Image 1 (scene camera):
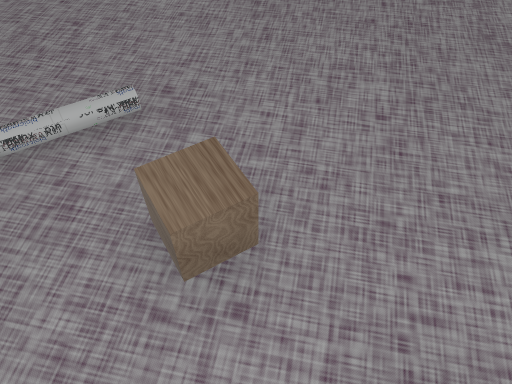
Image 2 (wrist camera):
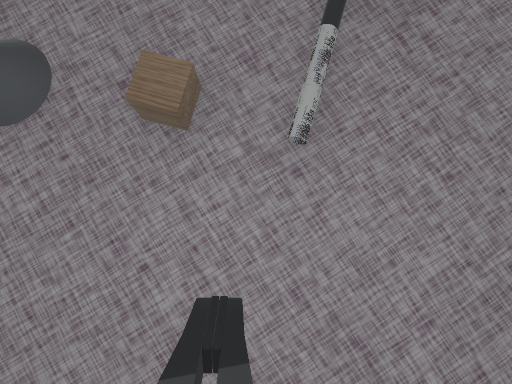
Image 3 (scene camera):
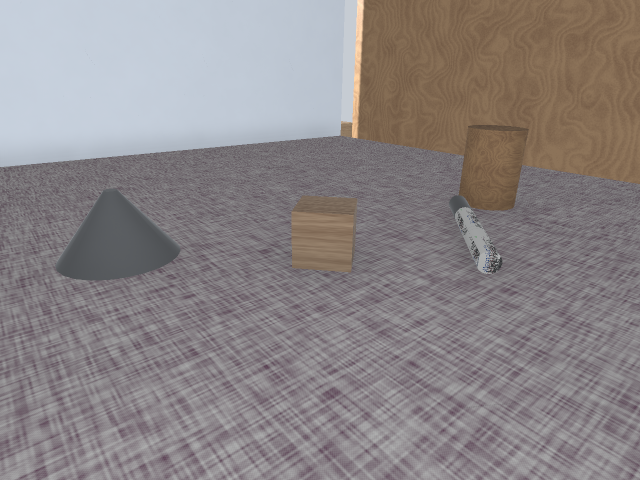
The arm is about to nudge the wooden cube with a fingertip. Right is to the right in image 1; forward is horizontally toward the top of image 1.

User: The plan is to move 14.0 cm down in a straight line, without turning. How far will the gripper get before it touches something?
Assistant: All the way
